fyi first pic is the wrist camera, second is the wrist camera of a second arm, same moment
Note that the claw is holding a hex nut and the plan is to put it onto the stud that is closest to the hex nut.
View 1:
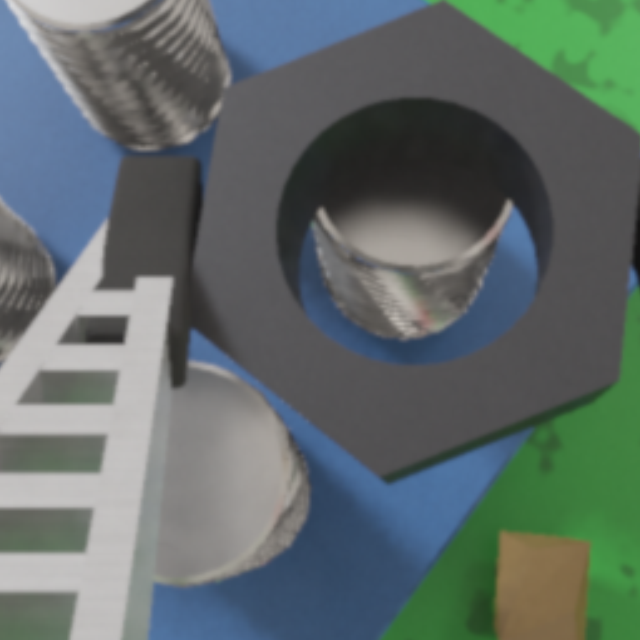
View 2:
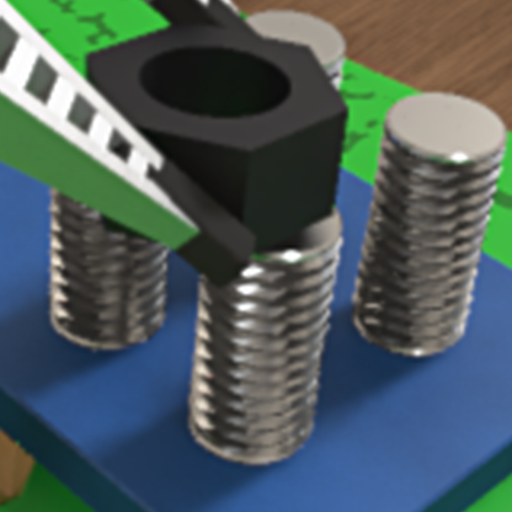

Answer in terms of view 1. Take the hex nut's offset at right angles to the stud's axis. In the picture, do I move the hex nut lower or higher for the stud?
Move it higher in the picture.
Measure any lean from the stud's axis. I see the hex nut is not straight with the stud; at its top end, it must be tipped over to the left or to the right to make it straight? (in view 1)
It must be tipped to the right.
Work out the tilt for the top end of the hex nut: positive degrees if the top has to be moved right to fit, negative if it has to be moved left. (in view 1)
+3°
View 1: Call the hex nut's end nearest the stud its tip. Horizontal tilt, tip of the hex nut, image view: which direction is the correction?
Left
